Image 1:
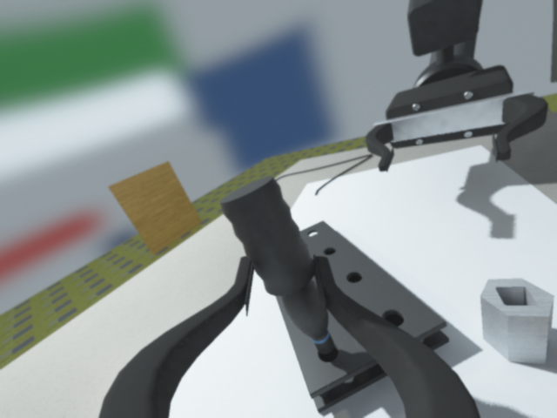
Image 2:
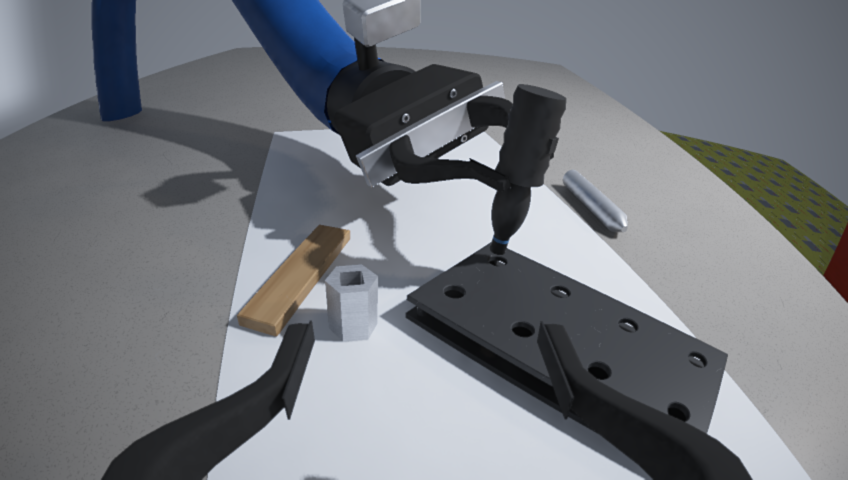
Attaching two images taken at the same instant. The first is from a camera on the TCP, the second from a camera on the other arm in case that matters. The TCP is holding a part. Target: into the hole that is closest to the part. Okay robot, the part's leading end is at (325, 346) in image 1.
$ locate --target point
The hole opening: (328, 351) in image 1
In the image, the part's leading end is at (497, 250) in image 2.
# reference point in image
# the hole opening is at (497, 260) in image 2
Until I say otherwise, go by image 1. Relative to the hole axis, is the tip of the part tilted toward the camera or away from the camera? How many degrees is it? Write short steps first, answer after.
Tip at (325, 346)
50 mm back along its center line: (282, 260)
If it were straight, that would be at (291, 263)
The difference has a component of 6.0 px away from the camera
At about 1.36 px/mm, that's 6.0 / 1.36 = 4.4 mm
Its top leans asin(4.4 / 50) = 5° that way, so its tip points toward the camera
Answer: toward, 5 deg
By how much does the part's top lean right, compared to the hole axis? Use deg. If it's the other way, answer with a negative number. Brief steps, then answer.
Tip at (325, 346)
50 mm back along its center line: (282, 260)
If it were straight, that would be at (291, 263)
The difference has a component of 7.0 px left
At about 2.45 px/mm, that's 7.0 / 2.45 = 2.9 mm
Its top leans asin(2.9 / 50) = 3° that way, so its tip points right
Answer: -3
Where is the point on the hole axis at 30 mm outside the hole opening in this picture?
(309, 307)
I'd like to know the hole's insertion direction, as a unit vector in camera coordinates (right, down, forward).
[0.35, 0.87, 0.36]
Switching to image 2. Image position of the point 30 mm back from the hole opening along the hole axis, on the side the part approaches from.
(506, 209)
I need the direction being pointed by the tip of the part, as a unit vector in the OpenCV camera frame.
[-0.16, 0.83, 0.53]
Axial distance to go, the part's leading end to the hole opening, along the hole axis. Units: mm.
5.7 mm
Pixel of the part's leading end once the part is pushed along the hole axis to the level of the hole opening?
(495, 259)
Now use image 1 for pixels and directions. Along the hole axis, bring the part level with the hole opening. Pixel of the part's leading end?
(329, 353)
